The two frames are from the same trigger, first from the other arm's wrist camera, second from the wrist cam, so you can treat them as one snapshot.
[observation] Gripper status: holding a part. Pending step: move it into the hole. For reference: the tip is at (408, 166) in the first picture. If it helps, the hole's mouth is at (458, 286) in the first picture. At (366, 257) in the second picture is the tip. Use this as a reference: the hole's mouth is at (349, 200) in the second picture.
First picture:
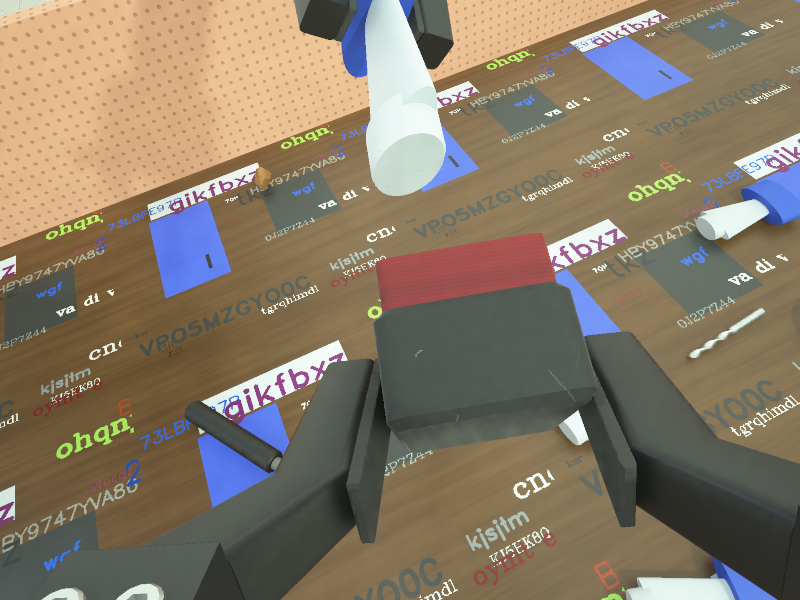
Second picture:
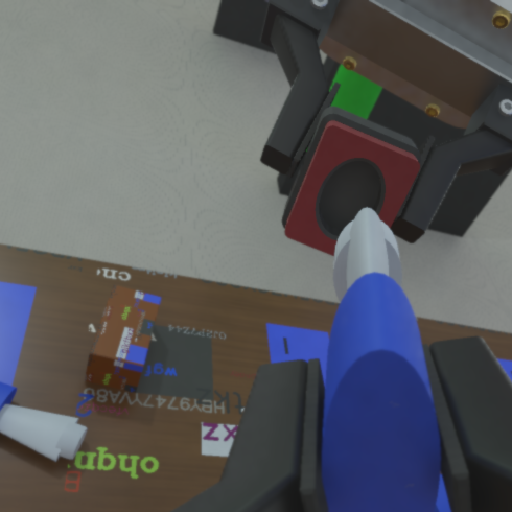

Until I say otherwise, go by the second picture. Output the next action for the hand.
Swing the part's back end 3.5° towards the camera, pivoting on its tip. Roll it 25.4° clockwise, as seen from its back end. Move the part 2 mm left and 5 mm towards the camera. Then push it straight in.
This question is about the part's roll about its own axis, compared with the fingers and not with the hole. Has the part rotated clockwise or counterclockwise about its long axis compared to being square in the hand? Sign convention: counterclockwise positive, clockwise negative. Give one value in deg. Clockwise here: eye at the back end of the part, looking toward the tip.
-6.8
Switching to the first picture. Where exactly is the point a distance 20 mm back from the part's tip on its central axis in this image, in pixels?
(394, 92)
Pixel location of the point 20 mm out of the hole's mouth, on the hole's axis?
(438, 188)
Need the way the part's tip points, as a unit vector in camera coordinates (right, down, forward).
[0.15, 0.89, -0.42]
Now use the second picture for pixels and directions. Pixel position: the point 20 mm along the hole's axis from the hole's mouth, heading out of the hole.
(352, 225)
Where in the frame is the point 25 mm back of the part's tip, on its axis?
(370, 316)
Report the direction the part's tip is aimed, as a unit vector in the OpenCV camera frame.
[0.09, -0.51, 0.85]
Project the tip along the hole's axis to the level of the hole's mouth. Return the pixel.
(360, 218)
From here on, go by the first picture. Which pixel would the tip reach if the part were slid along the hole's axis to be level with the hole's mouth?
(432, 297)
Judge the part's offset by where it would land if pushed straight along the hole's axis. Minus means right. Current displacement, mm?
5 mm
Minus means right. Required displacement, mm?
-5 mm
